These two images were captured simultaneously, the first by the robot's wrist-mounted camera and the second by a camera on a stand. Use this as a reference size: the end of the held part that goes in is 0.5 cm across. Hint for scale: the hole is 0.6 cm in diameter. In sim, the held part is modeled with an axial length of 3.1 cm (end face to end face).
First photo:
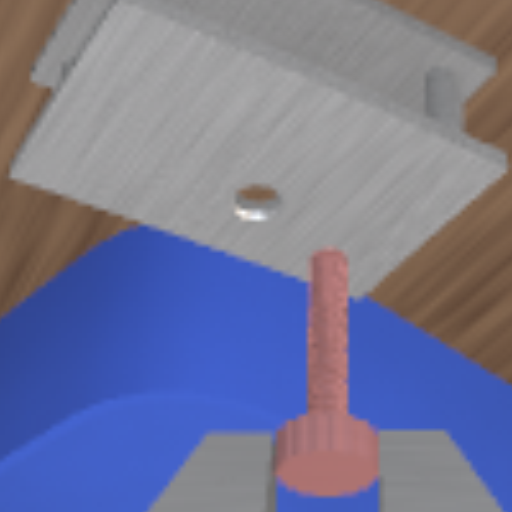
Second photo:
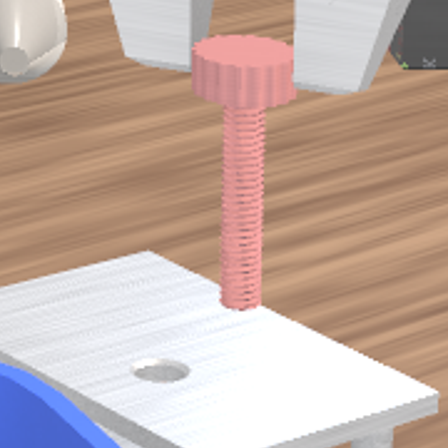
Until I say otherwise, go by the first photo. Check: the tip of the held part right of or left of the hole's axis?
Right

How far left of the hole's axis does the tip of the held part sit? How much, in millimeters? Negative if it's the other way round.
-9.4

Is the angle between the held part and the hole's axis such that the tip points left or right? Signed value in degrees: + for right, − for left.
0

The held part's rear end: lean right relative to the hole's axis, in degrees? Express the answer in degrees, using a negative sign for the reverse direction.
0

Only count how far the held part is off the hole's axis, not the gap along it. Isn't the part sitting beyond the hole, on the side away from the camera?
No

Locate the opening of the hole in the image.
[257, 202]

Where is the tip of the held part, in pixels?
[328, 258]

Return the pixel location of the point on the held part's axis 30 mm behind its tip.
[326, 467]

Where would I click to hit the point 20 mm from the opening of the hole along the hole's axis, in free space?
[252, 326]

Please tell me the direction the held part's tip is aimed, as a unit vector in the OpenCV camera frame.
[0.00, -0.89, 0.46]

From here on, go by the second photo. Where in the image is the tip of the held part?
[240, 303]

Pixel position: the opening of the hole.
[160, 370]

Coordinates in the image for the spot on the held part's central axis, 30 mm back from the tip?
[245, 58]

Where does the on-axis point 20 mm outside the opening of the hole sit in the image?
[162, 213]

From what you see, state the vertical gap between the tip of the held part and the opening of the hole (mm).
10.0 mm

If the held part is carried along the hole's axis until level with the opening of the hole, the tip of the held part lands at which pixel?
[238, 380]

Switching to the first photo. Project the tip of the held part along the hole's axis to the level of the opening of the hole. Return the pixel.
[328, 198]
